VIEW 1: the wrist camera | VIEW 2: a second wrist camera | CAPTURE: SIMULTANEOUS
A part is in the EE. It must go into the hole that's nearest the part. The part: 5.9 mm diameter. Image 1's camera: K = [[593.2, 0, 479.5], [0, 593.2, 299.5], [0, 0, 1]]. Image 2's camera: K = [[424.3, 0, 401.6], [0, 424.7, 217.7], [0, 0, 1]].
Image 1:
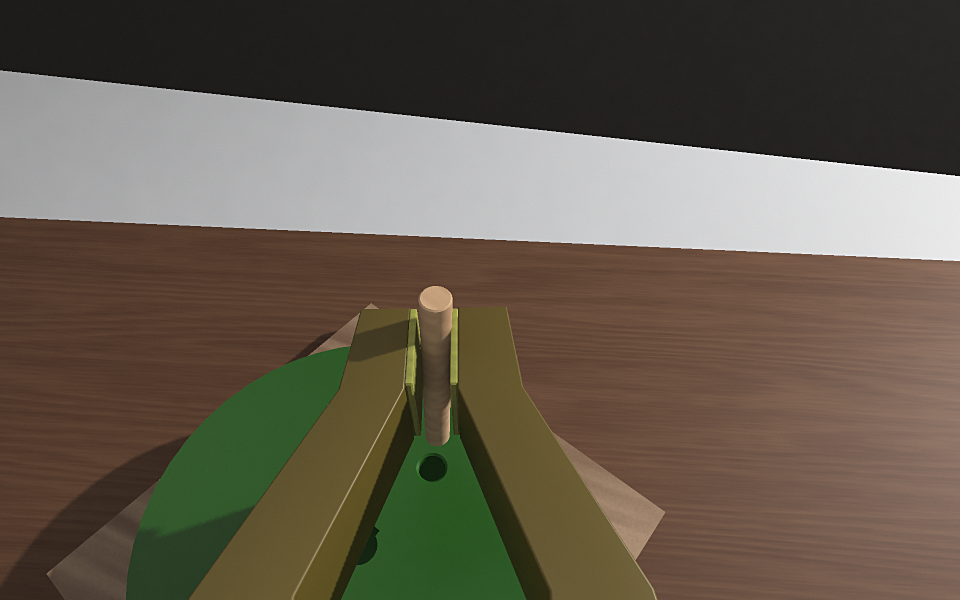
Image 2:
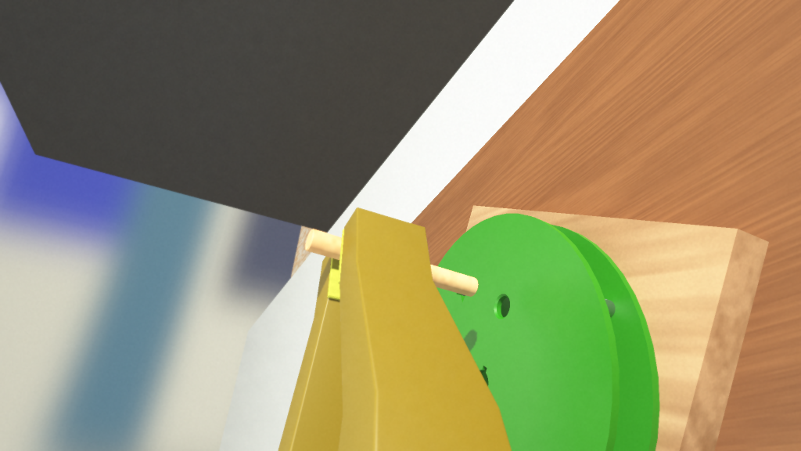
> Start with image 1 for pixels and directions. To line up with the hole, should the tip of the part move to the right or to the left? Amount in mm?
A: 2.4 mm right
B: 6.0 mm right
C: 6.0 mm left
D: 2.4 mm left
D
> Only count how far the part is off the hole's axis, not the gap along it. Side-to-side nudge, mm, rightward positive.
-2.4 mm
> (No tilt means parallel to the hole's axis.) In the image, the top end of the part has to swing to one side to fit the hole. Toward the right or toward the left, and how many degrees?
Toward the left, 2.7°
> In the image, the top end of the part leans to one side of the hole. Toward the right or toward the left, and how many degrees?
Toward the right, 2.7°
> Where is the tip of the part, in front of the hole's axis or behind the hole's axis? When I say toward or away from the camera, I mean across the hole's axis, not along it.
Behind
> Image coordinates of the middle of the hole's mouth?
(431, 467)
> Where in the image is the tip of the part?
(437, 435)
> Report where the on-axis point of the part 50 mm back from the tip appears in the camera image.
(435, 307)
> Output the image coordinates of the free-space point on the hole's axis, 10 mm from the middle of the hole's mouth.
(429, 450)
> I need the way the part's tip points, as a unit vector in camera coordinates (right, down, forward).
[-0.05, 0.63, 0.77]
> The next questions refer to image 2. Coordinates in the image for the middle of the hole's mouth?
(501, 306)
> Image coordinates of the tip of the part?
(472, 287)
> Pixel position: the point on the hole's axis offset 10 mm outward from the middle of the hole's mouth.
(475, 300)
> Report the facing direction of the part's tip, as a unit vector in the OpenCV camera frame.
[0.87, 0.30, 0.39]
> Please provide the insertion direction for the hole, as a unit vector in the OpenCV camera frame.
[0.89, 0.27, 0.36]
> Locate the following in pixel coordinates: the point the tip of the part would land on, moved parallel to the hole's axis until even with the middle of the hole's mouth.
(504, 295)
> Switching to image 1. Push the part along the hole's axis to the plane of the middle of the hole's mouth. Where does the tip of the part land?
(439, 456)
